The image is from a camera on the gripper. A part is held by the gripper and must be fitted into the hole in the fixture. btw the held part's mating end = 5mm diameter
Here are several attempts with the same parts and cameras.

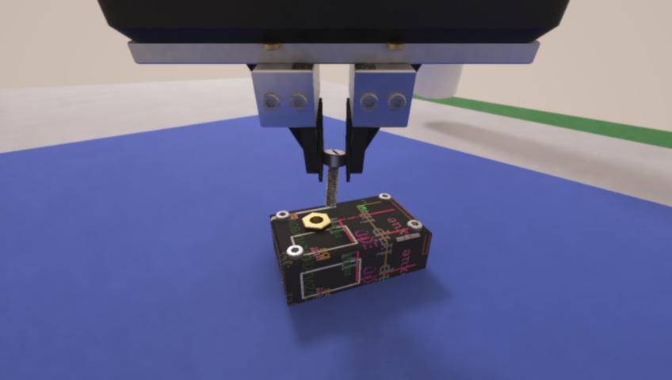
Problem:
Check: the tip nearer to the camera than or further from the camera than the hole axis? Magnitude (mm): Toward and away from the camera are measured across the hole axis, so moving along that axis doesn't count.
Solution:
further, 2.9 mm
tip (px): (330, 205)
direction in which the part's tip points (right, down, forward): [-0.09, 0.92, 0.38]

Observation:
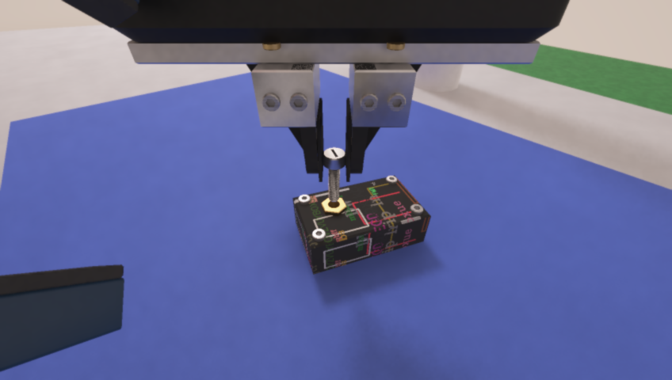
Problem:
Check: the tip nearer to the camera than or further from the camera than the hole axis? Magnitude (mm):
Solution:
nearer, 11.8 mm
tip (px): (333, 198)
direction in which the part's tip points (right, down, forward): [-0.01, 0.78, 0.62]

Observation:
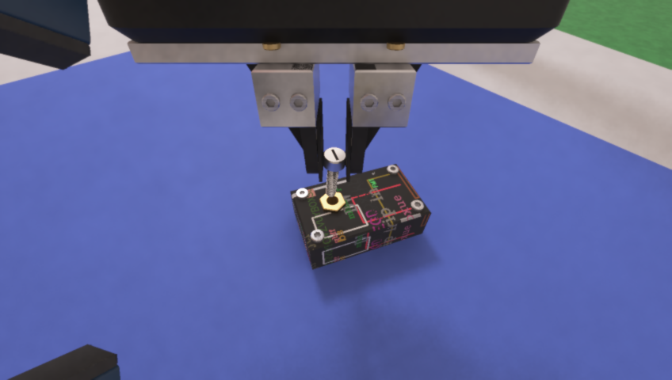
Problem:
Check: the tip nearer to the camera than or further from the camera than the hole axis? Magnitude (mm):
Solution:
nearer, 4.9 mm
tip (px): (330, 193)
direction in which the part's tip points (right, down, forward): [-0.09, 0.64, 0.76]
